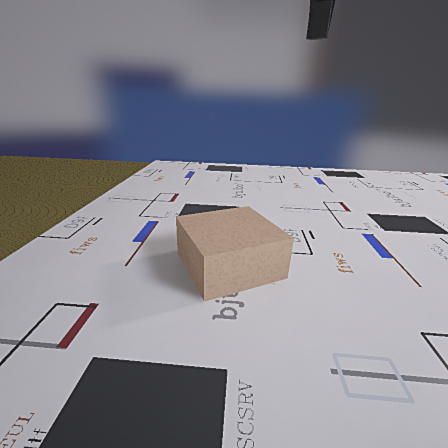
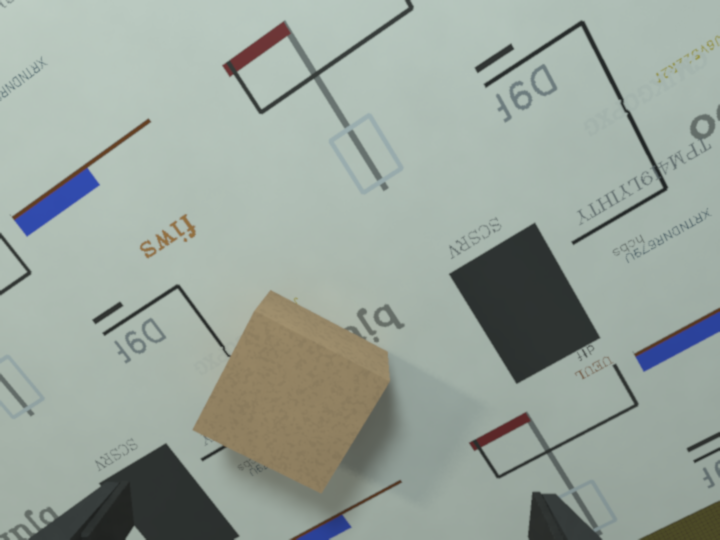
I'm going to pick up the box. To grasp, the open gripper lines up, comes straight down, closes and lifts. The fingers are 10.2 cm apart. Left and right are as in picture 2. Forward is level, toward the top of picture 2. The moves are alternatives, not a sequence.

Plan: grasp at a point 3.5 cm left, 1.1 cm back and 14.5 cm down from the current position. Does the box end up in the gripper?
No.

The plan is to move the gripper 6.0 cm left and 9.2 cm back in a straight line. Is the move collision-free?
Yes.

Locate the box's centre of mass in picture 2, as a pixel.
(295, 388)
